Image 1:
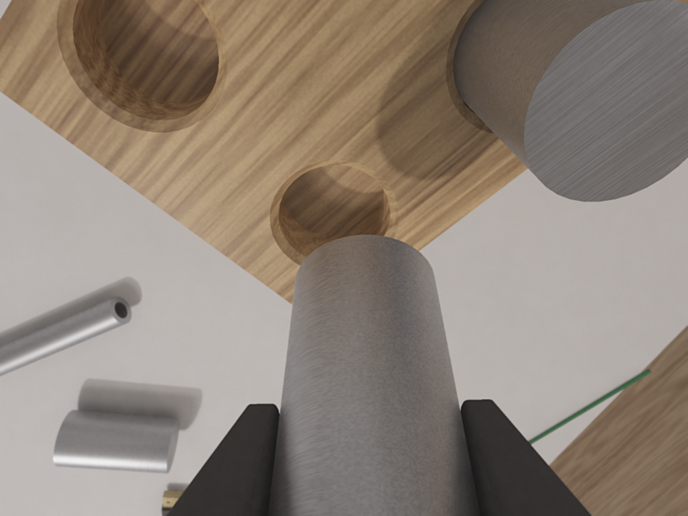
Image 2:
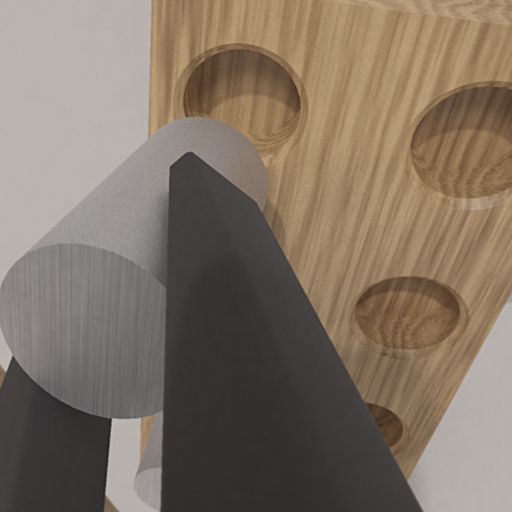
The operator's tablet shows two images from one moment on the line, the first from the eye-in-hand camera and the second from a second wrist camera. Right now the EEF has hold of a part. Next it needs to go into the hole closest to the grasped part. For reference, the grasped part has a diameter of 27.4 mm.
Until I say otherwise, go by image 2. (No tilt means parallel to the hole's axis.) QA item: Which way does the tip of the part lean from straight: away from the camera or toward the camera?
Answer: The tip leans 7° away from the camera.
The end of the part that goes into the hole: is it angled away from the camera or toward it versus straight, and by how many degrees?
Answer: Away from the camera, 7°
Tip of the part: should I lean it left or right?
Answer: Left.
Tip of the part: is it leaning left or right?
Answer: Right.
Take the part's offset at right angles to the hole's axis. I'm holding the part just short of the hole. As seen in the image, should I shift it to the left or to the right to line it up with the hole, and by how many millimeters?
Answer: To the right, 2.3 mm
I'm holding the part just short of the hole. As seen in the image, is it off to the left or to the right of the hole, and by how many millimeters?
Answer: To the left, 2.3 mm
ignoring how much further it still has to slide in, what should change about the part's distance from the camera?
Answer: make it closer
